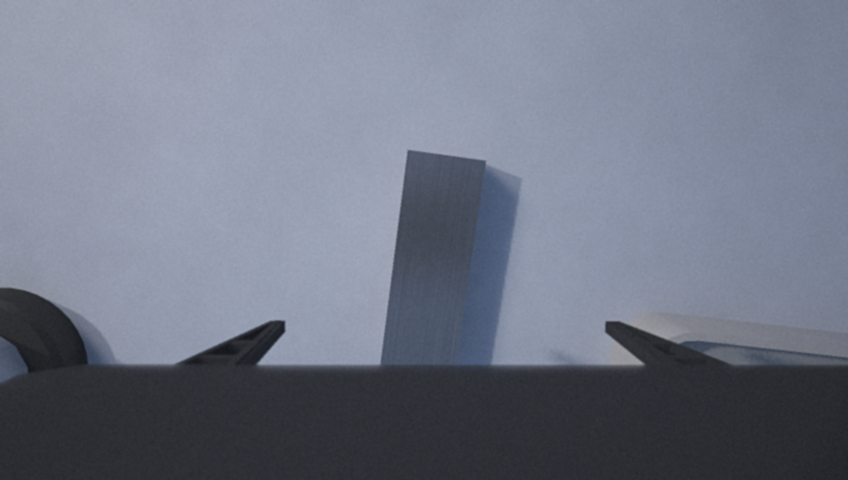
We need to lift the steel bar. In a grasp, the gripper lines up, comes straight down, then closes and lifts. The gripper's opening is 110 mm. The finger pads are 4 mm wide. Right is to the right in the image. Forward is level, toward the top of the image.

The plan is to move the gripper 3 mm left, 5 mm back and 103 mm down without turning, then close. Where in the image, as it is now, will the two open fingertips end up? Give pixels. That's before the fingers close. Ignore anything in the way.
(336, 274) and (522, 275)

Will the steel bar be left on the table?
No
